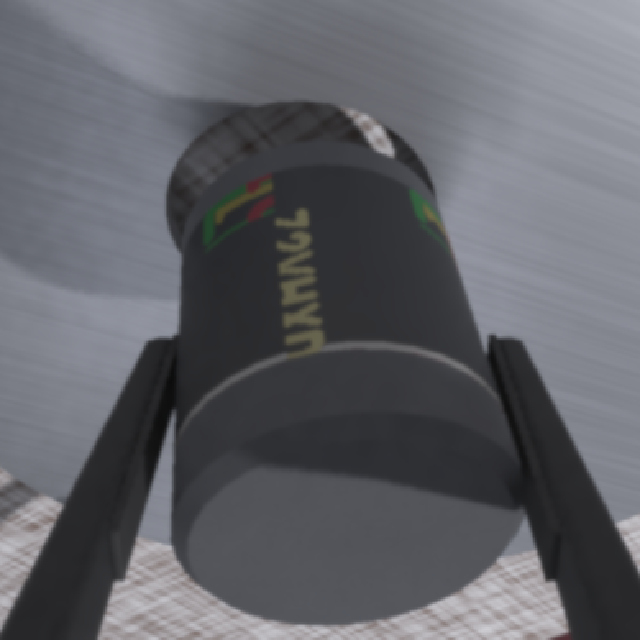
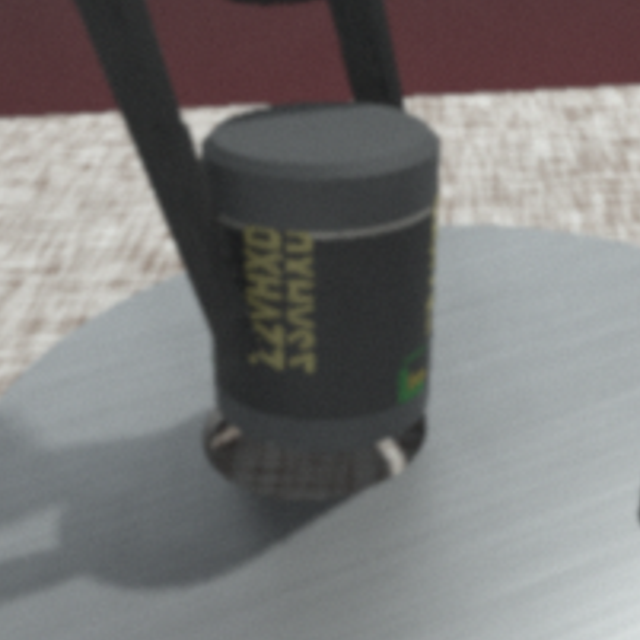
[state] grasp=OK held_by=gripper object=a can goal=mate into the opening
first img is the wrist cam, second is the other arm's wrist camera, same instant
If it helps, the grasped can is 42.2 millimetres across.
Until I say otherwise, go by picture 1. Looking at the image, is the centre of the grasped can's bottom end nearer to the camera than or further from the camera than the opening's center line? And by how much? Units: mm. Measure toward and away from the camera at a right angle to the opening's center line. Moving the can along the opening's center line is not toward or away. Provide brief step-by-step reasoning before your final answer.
Picture 1: leading end at (313, 242), opening at (301, 218)
Picture 2: leading end at (321, 401), opening at (313, 426)
Let g be the gap along the axis, d the offset away from picture 1's camera, and s the offset to the right in picture 1
s ≈ 2.1 mm
In picture 1 it looks 3.9 mm out along the axis: 0.62 g + 0.78 d - 0.01 s = 3.9
In picture 2 it looks 4.9 mm out along the axis: 0.81 g - 0.44 d + 0.39 s = 4.9
Solving: g = 5.4 mm, d = 0.7 mm
So: further, 0.7 mm
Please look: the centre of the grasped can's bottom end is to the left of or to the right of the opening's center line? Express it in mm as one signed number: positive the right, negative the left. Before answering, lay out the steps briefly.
Leading end at (313, 242), opening at (301, 218)
Gap along the axis ≈ 5.5 mm
Pushed straight in, it lands at (313, 221)
Its miss has a component of 12.4 px to the right
Scale that way ≈ 5.98 px/mm
Offset = 12.4 / 5.98 = 2.1 mm
So: 2.1
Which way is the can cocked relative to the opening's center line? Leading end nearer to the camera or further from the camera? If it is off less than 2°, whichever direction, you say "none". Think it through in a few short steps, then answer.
If it were straight, the can would be seen about 40° from end-on
It's seen about 40° from end-on
Its rear end leans 40 - 40 = 0°
So: none
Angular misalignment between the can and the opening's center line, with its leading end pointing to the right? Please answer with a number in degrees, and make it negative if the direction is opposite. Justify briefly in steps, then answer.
Leading end at (313, 242)
50 mm back along its center line: (348, 507)
If it were straight, that would be at (305, 510)
The difference has a component of 42.9 px to the right
At about 8.31 px/mm, that's 42.9 / 8.31 = 5.2 mm
Its rear end leans asin(5.2 / 50) = 6° that way, so its leading end points to the left
So: -6
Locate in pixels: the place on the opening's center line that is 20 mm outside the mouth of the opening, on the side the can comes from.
(297, 301)
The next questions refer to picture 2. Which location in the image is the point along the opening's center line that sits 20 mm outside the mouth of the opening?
(305, 342)
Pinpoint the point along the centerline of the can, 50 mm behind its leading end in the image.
(319, 156)
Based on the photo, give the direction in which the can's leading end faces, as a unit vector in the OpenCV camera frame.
[0.03, 0.88, 0.47]
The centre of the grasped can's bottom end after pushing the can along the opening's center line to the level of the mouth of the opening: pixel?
(323, 423)
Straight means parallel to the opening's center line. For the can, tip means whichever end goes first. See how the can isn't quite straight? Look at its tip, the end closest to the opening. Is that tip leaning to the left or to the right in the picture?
Left
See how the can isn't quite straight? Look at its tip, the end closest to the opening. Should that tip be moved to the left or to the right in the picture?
Right
